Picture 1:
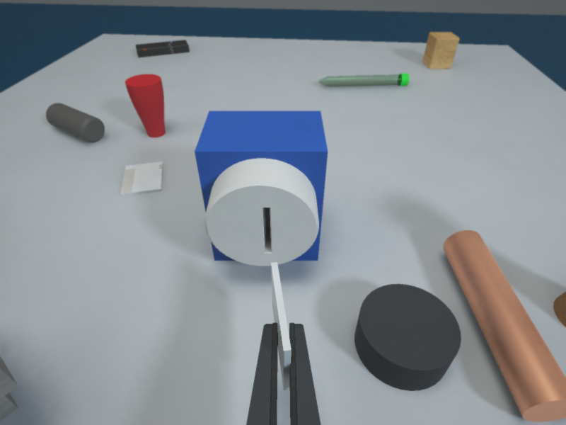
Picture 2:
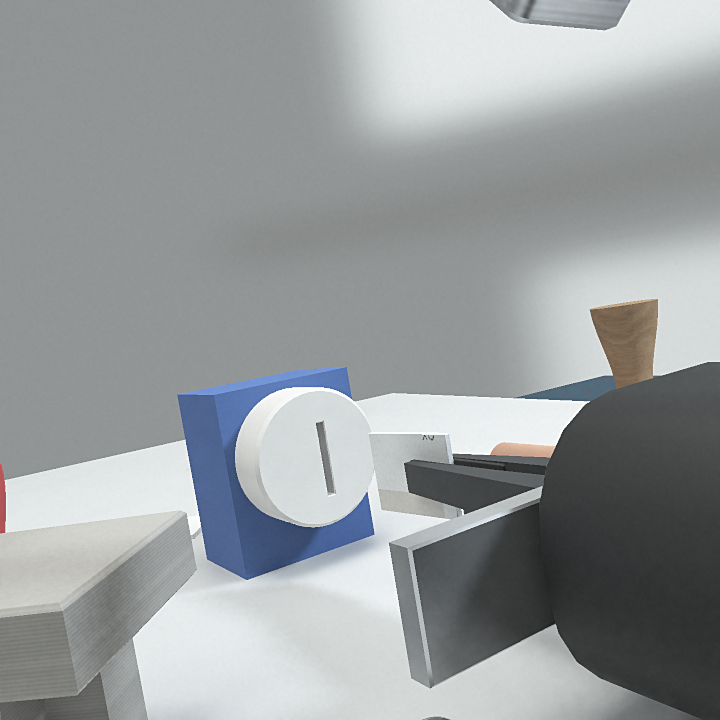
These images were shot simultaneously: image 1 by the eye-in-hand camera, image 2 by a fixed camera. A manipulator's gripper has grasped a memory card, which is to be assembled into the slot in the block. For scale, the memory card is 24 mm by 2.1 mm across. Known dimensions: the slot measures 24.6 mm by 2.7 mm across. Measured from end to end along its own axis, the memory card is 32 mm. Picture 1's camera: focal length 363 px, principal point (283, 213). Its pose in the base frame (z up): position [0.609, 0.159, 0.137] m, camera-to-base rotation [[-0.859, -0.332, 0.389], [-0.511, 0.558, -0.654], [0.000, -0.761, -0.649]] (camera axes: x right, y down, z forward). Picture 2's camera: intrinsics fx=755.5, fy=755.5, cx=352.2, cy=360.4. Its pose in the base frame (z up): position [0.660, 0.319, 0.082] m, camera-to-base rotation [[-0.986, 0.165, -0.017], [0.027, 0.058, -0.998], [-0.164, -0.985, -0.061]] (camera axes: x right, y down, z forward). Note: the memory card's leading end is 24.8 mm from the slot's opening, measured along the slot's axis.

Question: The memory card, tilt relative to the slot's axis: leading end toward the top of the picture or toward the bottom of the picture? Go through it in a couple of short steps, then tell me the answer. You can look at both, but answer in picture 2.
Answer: Leading end at (377, 470)
10 mm back along its center line: (399, 472)
If it were straight, that would be at (395, 473)
The difference has a component of 1.8 px toward the top of the picture
At about 3.41 px/mm, that's 1.8 / 3.41 = 0.5 mm
Its back end leans asin(0.5 / 10) = 3° that way, so its leading end points toward the bottom of the picture
=> down
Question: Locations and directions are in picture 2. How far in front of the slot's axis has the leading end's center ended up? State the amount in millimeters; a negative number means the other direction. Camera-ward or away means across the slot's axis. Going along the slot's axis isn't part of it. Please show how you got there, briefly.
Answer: Picture 2: leading end at (377, 470), slot at (325, 458)
Picture 1: leading end at (274, 284), slot at (267, 231)
Let g be the gap along the axis, d the offset away from picture 2's camera, and s the offset downward in picture 2
s ≈ 1.3 mm
In picture 2 it looks 16.1 mm out along the axis: 0.5 g + 0.86 d = 16.1
In picture 1 it looks 18.8 mm out along the axis: 0.69 g + 0.22 d + 0.69 s = 18.8
Solving: g = 24.5 mm, d = 4.5 mm
=> -4.5
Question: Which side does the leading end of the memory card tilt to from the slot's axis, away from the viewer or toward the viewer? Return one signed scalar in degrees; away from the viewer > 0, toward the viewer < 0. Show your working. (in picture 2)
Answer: If it were straight, the memory card would be seen about 34° from end-on
It's seen about 41° from end-on
Its back end leans 41 - 34 = 7° away from the viewer, so its leading end points toward the viewer
=> -7
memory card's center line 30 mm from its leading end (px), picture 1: (286, 365)
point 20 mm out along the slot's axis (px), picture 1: (265, 269)
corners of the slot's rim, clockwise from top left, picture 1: (262, 208), (269, 208), (271, 252), (264, 252)
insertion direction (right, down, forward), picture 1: [0.00, -0.65, 0.76]
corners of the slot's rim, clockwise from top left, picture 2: (316, 423), (323, 421), (335, 493), (328, 495)
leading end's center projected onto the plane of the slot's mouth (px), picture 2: (336, 464)
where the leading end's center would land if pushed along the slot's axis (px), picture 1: (275, 236)
